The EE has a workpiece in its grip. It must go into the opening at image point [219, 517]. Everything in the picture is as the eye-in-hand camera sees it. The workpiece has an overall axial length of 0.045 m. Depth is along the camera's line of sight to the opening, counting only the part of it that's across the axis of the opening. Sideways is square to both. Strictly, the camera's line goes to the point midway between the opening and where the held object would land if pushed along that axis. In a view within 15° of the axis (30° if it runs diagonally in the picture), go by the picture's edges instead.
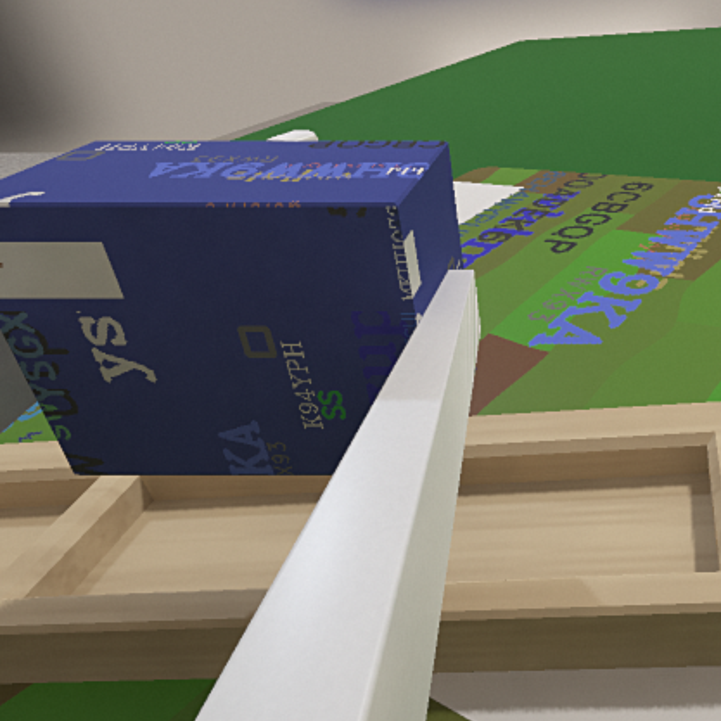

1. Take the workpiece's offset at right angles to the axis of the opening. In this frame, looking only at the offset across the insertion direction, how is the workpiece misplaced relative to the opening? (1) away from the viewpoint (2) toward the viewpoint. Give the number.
2
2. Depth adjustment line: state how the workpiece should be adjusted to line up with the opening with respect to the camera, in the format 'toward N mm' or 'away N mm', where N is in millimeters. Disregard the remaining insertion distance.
away 25.5 mm
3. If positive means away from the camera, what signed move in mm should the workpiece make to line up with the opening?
+25.5 mm
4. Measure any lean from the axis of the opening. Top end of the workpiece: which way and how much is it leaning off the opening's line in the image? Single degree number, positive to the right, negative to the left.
4°
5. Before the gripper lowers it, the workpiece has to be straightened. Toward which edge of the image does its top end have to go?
Left
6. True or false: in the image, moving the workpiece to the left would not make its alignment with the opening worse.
True
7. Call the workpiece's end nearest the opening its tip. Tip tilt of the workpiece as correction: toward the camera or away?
As correction, the tip should be tilted 4° toward the camera.
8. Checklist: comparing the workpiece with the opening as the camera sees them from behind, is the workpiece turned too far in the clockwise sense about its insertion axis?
No
